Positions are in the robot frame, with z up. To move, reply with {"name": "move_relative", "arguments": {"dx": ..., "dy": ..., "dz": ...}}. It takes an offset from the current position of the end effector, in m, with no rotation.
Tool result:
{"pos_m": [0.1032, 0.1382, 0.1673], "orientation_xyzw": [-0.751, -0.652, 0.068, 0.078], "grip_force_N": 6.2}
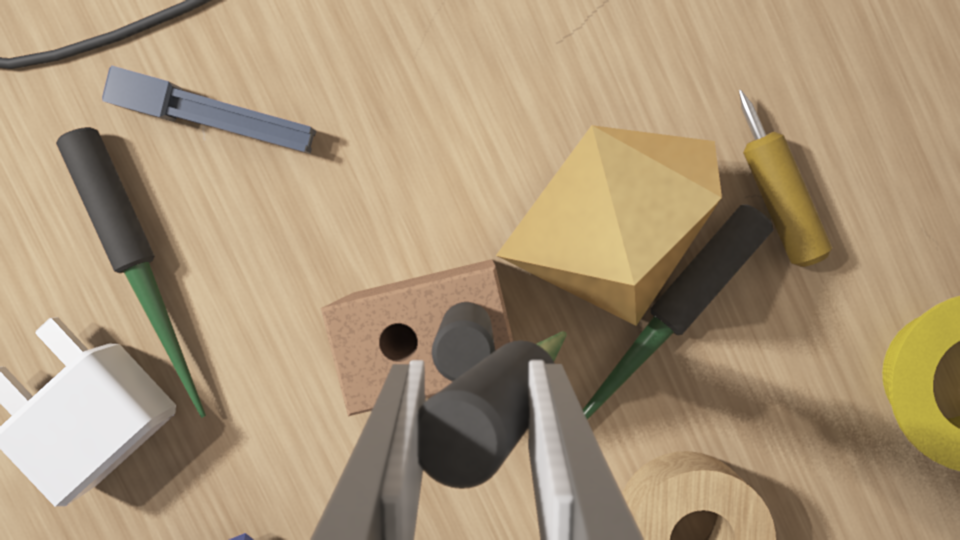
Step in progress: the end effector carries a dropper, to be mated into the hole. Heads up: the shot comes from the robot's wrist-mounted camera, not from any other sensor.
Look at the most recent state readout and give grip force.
6.2 N
